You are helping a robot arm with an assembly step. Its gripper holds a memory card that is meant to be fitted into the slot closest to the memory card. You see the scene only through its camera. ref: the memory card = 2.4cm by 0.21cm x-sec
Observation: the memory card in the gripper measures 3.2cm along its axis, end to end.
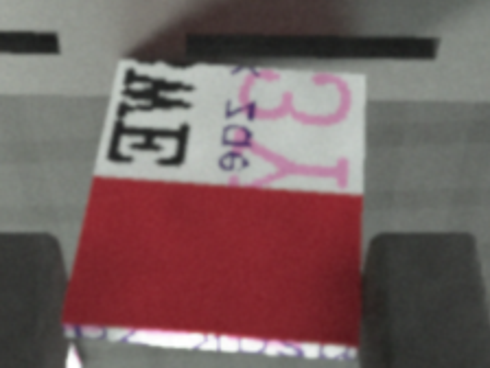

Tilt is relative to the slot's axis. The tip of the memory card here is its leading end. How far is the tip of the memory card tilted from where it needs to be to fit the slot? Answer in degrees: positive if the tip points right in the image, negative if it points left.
+6°
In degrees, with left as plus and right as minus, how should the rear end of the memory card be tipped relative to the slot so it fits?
-6°
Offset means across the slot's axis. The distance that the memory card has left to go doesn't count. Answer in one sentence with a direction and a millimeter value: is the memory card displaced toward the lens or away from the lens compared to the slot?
It is displaced 1.5 mm away from the lens.
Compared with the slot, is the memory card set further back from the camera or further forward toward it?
Further back
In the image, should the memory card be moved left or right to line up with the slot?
Right
